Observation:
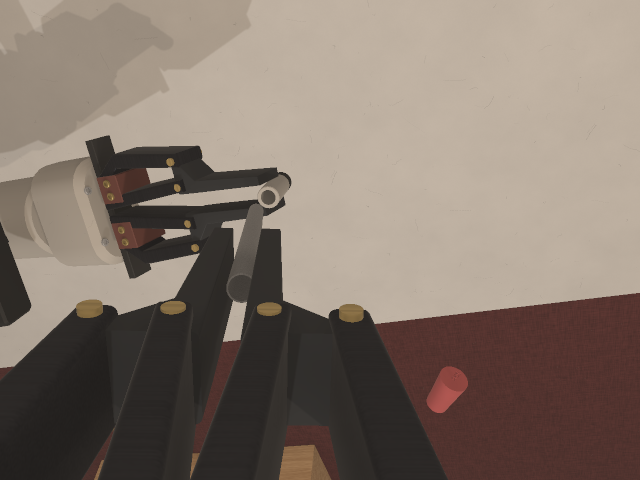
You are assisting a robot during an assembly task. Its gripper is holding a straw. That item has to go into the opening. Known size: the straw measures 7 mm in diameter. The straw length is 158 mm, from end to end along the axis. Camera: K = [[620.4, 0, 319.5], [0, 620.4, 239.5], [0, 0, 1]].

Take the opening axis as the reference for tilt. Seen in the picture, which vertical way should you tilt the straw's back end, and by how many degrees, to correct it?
Down, 8.4°

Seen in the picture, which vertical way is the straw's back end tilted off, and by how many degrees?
Up, 8.4°

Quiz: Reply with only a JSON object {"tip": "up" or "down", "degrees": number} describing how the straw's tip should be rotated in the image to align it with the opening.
{"tip": "up", "degrees": 8.4}

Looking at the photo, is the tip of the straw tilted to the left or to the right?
To the left.
